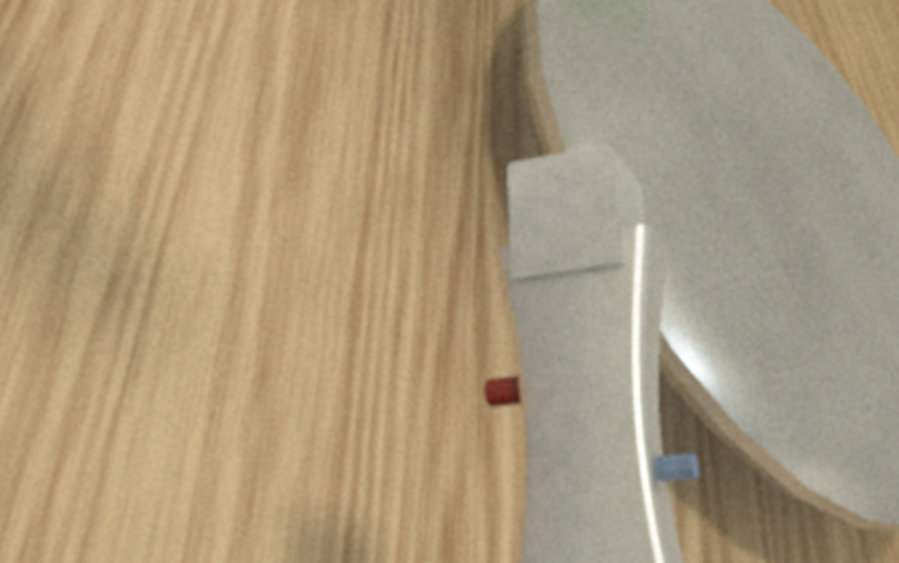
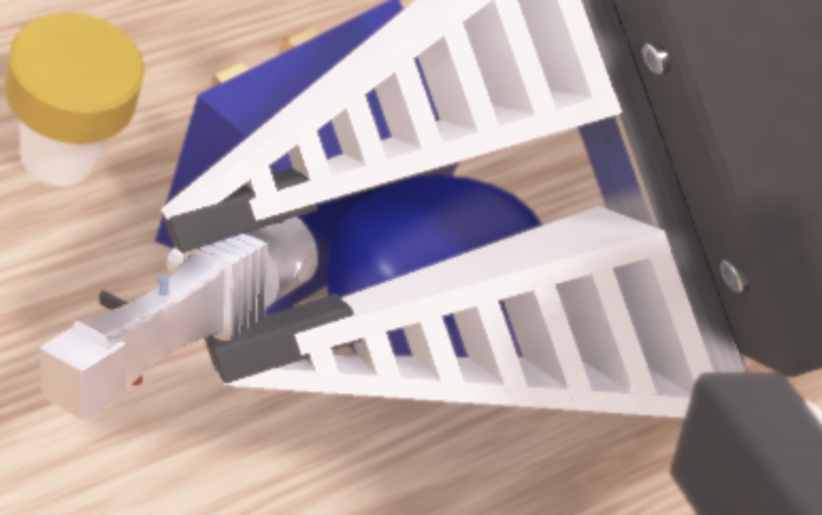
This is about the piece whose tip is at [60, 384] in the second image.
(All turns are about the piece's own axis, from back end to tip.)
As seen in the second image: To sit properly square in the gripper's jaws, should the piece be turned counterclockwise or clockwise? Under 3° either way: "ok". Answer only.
Counterclockwise
